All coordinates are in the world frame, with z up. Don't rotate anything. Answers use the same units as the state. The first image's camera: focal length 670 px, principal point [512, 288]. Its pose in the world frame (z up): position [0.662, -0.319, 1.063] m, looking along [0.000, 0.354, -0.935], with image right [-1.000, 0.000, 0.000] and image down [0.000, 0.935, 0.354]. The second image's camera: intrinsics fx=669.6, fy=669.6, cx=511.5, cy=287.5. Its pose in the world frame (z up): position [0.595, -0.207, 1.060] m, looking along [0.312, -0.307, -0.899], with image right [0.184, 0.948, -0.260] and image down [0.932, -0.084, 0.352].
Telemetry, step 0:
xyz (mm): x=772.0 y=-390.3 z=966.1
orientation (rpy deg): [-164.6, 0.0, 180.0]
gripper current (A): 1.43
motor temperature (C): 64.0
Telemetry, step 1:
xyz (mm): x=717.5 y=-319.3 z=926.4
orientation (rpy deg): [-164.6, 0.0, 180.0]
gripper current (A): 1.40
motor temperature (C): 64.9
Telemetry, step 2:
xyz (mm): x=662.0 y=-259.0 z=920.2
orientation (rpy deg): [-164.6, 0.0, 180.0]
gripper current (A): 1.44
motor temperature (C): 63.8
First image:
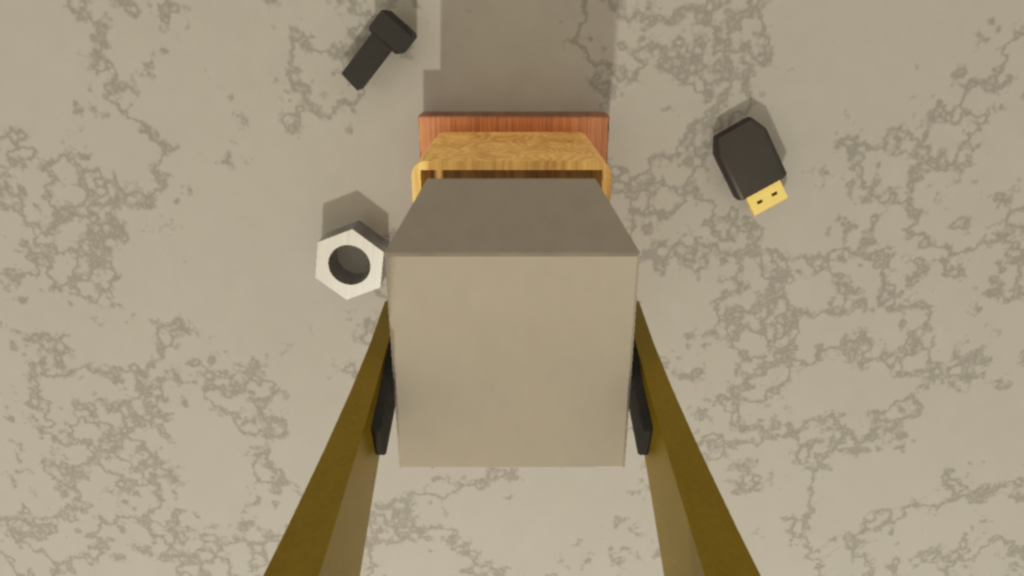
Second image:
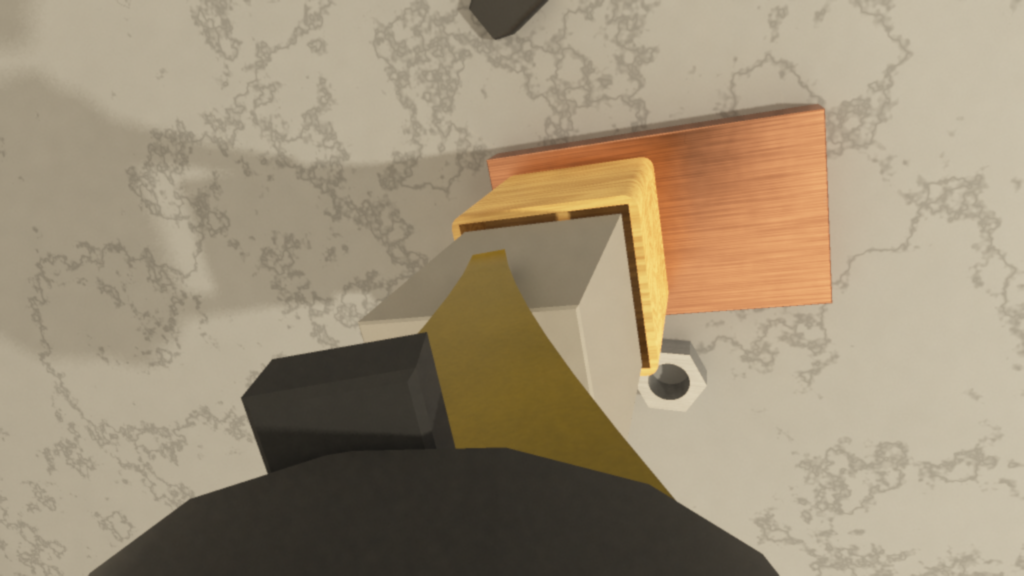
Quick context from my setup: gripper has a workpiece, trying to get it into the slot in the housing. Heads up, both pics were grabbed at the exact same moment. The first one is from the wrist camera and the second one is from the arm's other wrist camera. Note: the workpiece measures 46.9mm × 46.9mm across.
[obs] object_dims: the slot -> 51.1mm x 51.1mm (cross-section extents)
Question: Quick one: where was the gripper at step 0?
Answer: x=772.0 y=-390.3 z=966.1
